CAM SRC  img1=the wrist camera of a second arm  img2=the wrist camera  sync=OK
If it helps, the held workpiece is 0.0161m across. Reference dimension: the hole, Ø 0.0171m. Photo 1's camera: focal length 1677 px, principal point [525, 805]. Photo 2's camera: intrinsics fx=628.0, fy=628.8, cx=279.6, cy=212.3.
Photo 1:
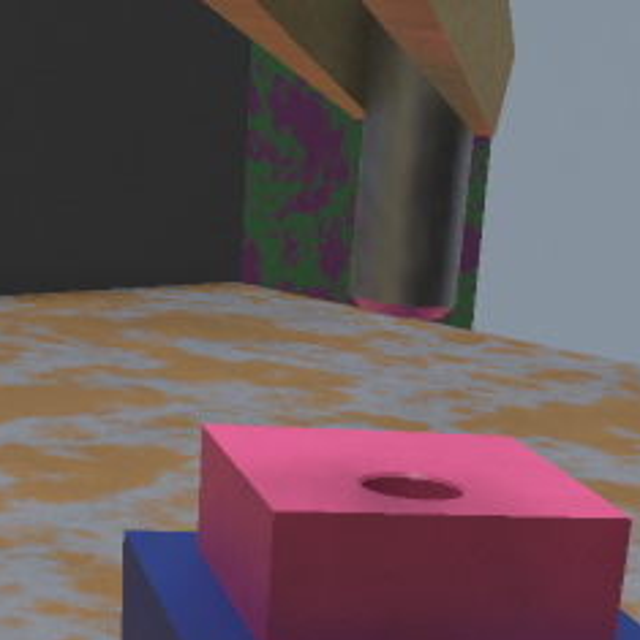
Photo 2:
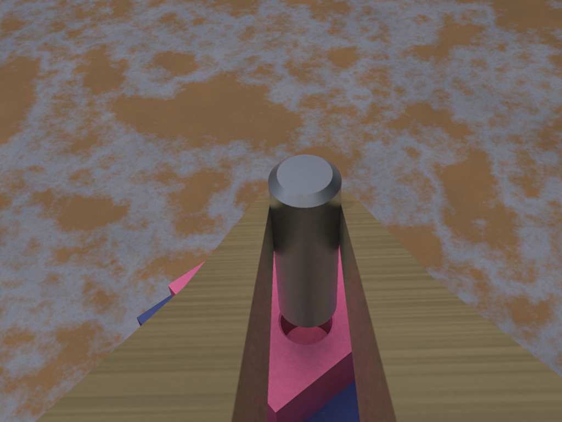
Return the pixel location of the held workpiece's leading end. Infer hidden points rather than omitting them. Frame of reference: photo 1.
[400, 312]
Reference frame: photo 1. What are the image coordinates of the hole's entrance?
[412, 485]
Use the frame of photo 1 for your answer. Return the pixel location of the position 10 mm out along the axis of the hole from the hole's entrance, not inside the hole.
[418, 425]
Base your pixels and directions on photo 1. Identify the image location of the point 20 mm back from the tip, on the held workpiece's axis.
[414, 173]
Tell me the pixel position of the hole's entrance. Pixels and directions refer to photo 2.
[306, 319]
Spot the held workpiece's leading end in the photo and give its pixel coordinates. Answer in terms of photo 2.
[307, 306]
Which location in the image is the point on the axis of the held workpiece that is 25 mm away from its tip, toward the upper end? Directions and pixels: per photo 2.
[306, 250]
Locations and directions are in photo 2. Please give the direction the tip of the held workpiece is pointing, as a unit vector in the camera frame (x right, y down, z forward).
[0.05, 0.66, 0.75]
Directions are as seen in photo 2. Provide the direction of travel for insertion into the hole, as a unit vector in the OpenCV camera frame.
[0.06, 0.65, 0.76]
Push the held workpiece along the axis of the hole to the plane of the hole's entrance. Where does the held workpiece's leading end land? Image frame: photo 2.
[309, 356]
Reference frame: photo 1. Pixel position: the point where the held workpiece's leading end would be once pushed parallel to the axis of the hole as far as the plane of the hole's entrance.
[385, 501]
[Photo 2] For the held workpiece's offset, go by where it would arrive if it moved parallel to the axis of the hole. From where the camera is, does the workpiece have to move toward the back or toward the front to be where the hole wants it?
back
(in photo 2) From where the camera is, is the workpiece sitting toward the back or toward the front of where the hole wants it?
front
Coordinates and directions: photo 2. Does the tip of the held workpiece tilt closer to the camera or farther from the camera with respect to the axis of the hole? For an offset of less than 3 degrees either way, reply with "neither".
neither
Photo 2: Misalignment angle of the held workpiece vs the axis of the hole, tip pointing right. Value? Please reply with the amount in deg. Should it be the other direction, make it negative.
-1
